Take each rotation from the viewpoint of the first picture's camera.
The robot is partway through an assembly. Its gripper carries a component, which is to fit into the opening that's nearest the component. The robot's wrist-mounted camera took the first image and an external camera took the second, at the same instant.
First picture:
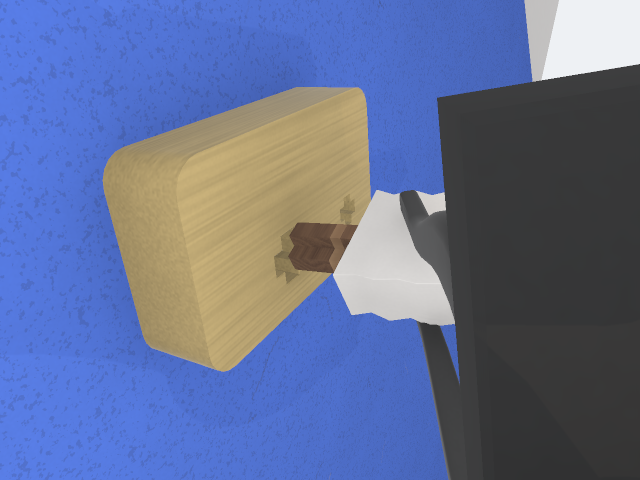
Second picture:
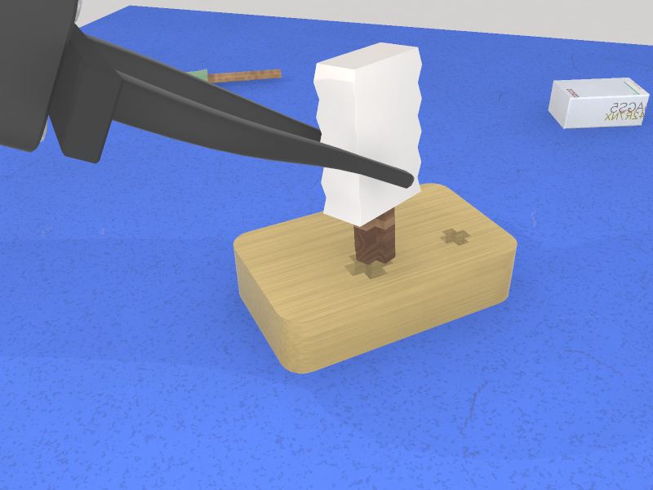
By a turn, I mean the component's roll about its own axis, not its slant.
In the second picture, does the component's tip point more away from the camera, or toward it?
away
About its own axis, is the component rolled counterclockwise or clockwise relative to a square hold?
counterclockwise
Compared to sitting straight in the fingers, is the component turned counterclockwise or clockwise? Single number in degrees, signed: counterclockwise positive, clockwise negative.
21
